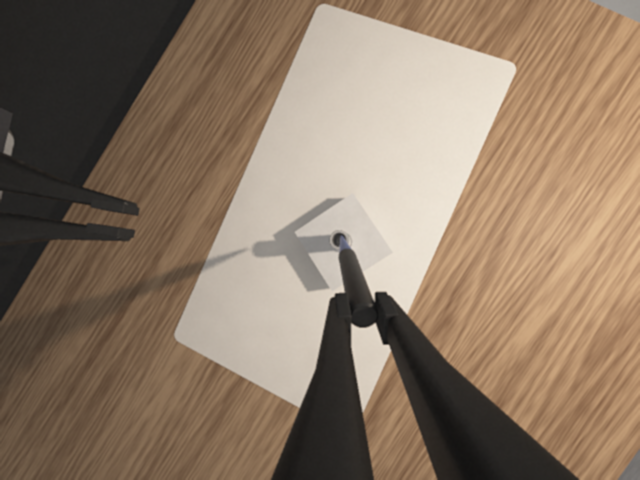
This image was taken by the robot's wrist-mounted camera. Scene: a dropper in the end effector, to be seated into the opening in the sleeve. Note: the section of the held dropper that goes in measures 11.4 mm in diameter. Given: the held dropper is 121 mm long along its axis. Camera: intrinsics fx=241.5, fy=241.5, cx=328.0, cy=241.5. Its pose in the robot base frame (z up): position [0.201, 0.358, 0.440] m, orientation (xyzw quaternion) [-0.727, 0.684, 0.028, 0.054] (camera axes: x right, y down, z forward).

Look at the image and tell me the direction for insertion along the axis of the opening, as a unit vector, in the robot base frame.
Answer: [0.00, 0.00, -1.00]
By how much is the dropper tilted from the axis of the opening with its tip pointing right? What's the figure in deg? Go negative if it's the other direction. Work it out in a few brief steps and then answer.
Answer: Tip at (341, 236)
50 mm back along its center line: (347, 256)
If it were straight, that would be at (337, 232)
The difference has a component of 9.7 px right
At about 1.44 px/mm, that's 9.7 / 1.44 = 6.7 mm
Its tail end leans asin(6.7 / 50) = 8° that way, so its tip points left
Answer: -8
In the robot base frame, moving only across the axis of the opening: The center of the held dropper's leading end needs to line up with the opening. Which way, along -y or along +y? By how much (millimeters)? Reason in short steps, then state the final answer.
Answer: Move right ≈ -2.9 mm, along [0.06, -1.00, 0.00]
Move down in the image ≈ 2.0 mm, along [-1.00, -0.06, 0.00]
y: -2.9 × -1.0 + 2.0 × -0.06 = 2.8 mm
Answer: +y, 2.8 mm
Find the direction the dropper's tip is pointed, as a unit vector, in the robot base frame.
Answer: [0.33, 0.16, -0.93]
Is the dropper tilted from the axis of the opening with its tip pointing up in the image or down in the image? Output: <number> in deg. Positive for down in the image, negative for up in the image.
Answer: -20
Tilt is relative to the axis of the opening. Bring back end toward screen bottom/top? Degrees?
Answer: Toward screen top, 20°
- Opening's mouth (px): (339, 239)
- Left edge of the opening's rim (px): (332, 239)
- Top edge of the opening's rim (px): (339, 232)
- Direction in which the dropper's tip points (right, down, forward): [-0.03, -0.30, 0.95]
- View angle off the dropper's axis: 17°
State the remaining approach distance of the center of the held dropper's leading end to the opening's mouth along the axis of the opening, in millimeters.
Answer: Hard to tell when looking along the axis: probably 0 to 15 mm. A look from the side would help.
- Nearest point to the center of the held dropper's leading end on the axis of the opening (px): (338, 239)
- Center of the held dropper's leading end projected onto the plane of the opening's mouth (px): (342, 237)
